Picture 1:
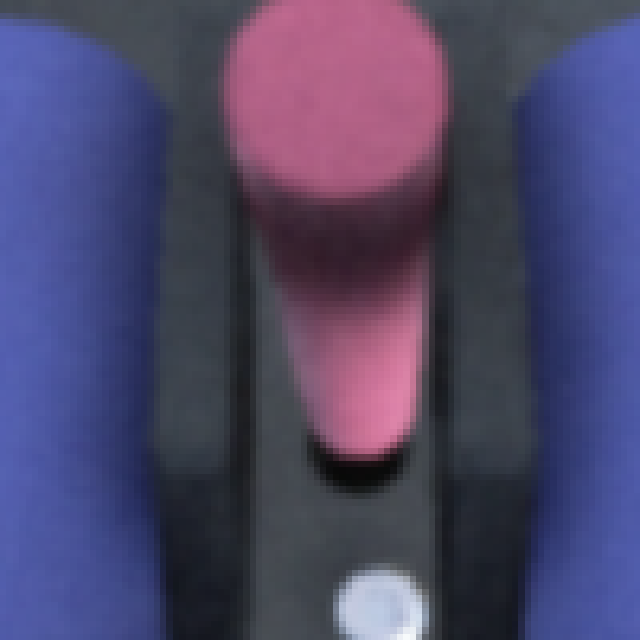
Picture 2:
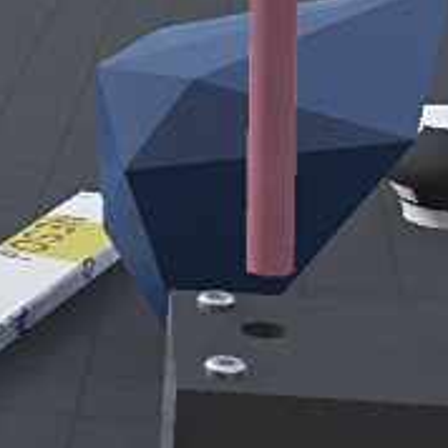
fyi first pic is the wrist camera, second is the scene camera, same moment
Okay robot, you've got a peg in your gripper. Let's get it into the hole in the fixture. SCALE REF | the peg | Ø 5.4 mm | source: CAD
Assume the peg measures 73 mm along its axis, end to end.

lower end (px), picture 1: x=359, y=403
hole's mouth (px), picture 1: x=358, y=443
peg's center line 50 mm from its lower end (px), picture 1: x=346, y=240
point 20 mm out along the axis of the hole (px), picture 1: x=361, y=354
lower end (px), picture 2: x=269, y=272
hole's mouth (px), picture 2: x=263, y=330
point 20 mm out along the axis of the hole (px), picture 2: x=274, y=166
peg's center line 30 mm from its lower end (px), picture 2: x=274, y=17
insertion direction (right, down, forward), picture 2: [-0.03, 0.98, 0.20]
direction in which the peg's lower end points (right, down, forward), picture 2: [0.00, 1.00, 0.09]
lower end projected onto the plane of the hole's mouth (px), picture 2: x=265, y=331
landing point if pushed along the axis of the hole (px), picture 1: x=358, y=433

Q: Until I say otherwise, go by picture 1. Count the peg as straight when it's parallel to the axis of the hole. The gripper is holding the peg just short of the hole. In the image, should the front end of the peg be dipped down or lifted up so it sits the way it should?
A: down

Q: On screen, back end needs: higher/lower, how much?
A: Higher, 7°

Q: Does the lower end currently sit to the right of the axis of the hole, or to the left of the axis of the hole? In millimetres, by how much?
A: 0.0 mm

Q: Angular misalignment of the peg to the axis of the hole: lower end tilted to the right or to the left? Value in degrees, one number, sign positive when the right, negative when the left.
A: 1
